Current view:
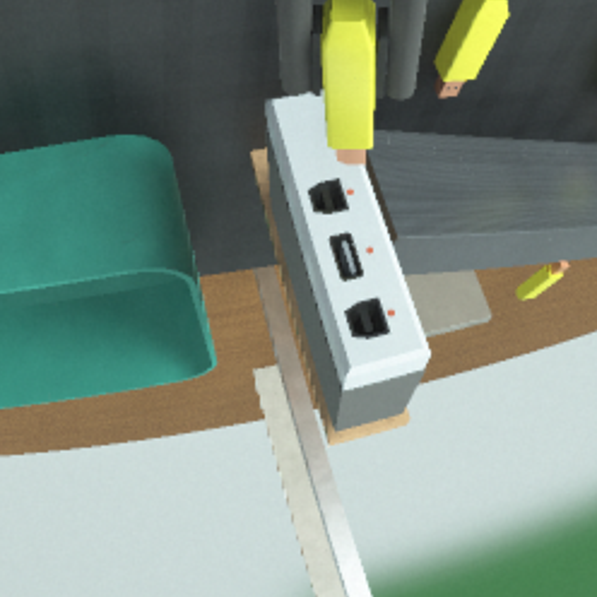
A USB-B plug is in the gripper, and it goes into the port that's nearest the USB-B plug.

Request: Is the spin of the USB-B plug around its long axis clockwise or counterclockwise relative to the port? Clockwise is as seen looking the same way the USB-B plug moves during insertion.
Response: clockwise

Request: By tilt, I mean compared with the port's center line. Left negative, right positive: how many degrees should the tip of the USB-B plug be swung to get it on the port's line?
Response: -3.9°

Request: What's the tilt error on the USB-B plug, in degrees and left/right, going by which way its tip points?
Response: 3.9° right
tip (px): [351, 152]
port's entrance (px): [327, 197]
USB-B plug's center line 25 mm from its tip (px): [350, 93]
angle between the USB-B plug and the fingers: 2.4°
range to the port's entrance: 21.4 cm
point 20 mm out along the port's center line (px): [329, 160]
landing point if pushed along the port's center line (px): [346, 197]
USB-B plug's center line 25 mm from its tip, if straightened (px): [357, 94]
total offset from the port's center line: 5.4 mm
